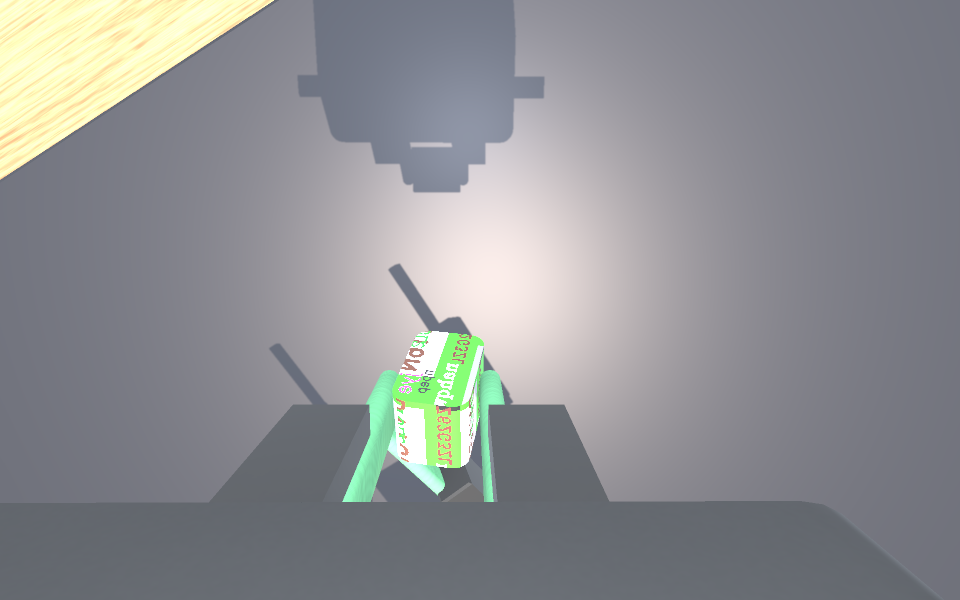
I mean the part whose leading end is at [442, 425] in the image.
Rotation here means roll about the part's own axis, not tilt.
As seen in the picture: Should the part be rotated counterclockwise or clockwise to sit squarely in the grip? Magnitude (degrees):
Counterclockwise, 10.0°
